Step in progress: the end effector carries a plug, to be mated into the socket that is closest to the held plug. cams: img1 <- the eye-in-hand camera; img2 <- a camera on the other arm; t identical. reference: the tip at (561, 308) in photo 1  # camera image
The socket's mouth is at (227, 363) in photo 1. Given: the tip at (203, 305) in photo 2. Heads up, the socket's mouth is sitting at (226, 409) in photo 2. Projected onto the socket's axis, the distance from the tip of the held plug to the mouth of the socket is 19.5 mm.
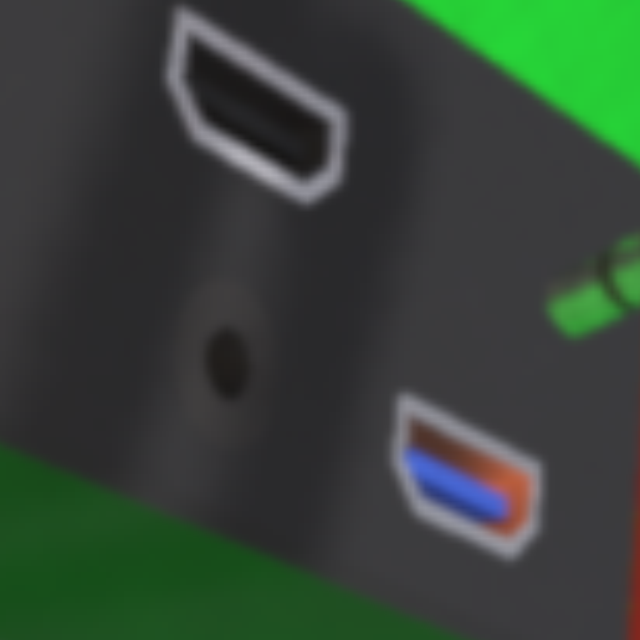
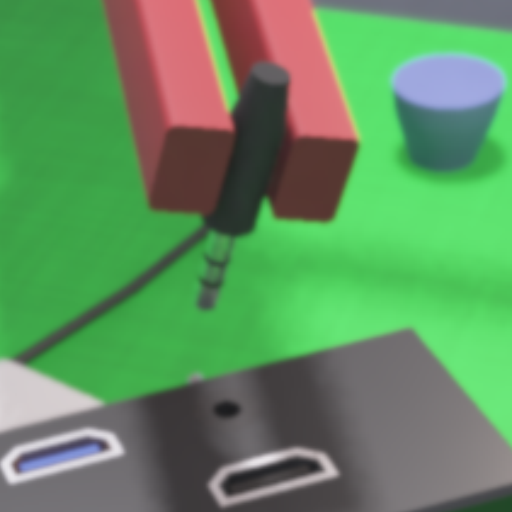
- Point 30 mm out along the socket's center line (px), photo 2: (226, 225)
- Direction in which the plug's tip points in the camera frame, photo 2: [-0.15, 0.67, 0.73]
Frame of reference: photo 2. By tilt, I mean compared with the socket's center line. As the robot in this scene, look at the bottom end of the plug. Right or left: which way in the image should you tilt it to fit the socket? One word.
right
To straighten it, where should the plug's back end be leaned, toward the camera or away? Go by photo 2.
It should be leaned away from the camera.
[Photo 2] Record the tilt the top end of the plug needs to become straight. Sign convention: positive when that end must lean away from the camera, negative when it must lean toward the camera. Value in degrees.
4°
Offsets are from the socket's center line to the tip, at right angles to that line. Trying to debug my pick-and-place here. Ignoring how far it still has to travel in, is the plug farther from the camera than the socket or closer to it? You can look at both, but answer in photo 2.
Closer
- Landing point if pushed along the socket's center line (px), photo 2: (204, 421)
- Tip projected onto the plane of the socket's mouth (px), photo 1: (270, 364)
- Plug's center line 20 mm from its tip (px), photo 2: (239, 180)
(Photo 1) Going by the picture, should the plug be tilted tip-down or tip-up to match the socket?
tip-up
